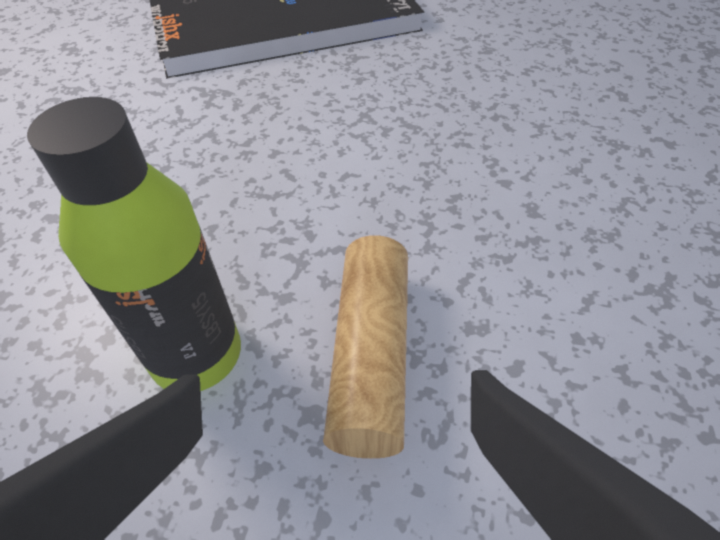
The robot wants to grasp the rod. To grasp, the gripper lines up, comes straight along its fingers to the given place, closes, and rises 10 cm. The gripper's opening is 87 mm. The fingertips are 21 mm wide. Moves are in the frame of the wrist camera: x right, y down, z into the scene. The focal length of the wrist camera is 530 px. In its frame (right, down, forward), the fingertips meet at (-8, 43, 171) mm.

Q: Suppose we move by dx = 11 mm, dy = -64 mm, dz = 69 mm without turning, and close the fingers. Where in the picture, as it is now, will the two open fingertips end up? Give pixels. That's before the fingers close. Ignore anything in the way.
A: (271, 227) and (463, 223)

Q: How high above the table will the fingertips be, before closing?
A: 52 mm

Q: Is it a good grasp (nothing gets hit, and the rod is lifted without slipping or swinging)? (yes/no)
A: no

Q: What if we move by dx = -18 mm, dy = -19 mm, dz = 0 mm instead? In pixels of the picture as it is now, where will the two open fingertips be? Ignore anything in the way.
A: (145, 349) and (413, 344)

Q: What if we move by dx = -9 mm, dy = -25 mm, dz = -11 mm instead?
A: (162, 332) and (449, 327)

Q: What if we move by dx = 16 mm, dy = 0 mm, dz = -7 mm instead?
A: (245, 412) and (525, 407)

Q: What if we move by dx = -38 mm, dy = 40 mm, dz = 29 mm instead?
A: (125, 493) and (354, 490)

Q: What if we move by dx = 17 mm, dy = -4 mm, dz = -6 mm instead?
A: (251, 399) and (530, 394)

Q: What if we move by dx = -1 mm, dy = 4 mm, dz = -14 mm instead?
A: (183, 433) and (475, 428)

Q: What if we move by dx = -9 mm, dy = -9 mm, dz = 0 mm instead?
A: (174, 379) and (443, 375)
